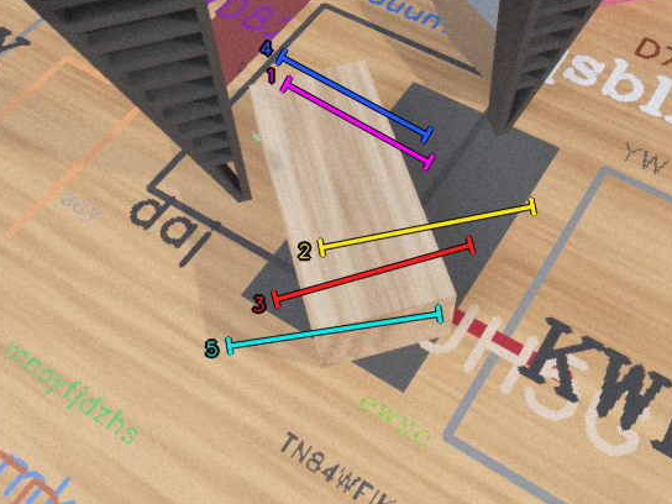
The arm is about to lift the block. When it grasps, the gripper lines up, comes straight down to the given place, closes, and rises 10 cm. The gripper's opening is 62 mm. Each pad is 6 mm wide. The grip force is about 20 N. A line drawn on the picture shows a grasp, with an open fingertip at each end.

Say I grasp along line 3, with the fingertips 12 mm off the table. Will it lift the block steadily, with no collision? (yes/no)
yes
